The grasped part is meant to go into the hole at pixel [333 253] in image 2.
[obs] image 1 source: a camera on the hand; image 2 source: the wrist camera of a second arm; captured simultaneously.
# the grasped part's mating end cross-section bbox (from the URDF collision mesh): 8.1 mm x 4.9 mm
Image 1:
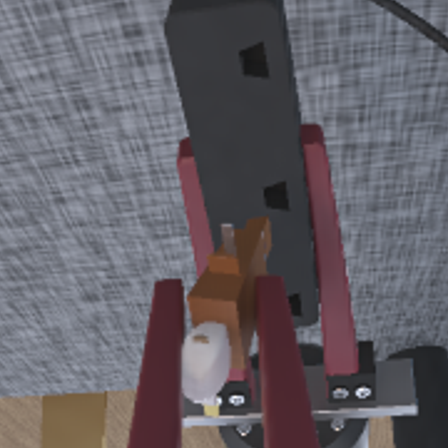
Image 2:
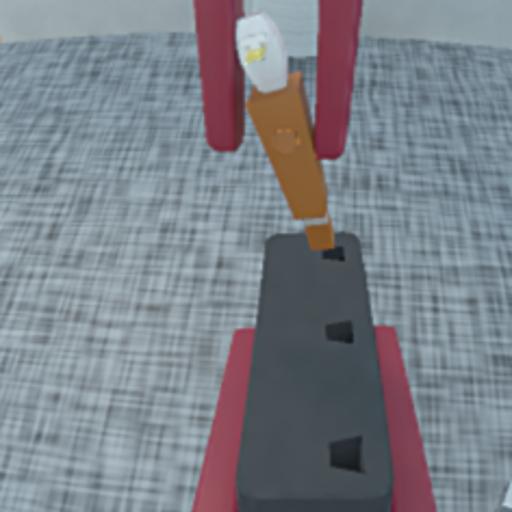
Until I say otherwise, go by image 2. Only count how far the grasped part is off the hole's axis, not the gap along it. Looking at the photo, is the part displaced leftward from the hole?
Yes

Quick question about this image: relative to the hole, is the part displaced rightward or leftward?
It's displaced leftward.

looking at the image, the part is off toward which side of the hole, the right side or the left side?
the left side

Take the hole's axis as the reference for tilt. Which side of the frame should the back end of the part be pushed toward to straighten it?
Right

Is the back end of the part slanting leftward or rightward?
It slants leftward.

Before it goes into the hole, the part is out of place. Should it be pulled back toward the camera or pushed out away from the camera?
Pushed out

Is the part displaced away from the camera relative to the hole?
No
